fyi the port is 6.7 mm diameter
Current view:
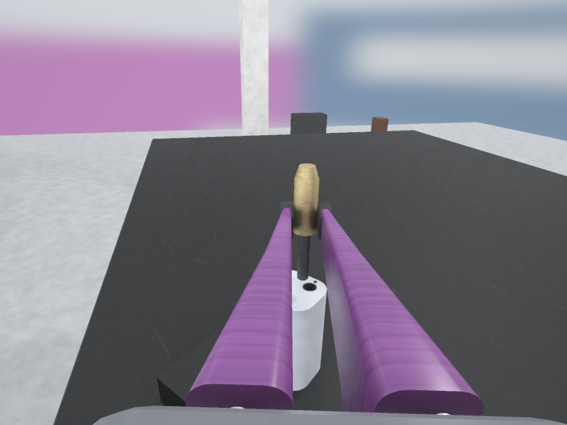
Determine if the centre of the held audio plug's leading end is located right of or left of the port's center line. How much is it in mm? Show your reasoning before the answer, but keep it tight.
Lower end at (302, 278), port at (309, 287)
Gap along the axis ≈ 7.6 mm
Pushed straight in, it lands at (301, 289)
Its miss has a component of 7.6 px left
Scale that way ≈ 1.74 px/mm
Offset = 7.6 / 1.74 = 4.4 mm
Answer: 4.4 mm left
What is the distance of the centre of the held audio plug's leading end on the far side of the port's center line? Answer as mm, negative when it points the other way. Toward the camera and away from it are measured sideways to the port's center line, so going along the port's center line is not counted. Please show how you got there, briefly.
Lower end at (302, 278), port at (309, 287)
Gap along the axis ≈ 7.6 mm
Pushed straight in, it lands at (301, 289)
Its miss has a component of 3.1 px closer to the camera
Scale that way ≈ 1.04 px/mm
Offset = 3.1 / 1.04 = 3.0 mm
Answer: -3.0
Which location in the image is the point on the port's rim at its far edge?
(309, 283)
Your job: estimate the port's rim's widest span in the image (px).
12
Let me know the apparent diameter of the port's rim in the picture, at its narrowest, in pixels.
7
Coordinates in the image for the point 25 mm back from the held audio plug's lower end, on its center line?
(304, 239)
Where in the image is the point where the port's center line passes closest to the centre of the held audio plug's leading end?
(310, 276)
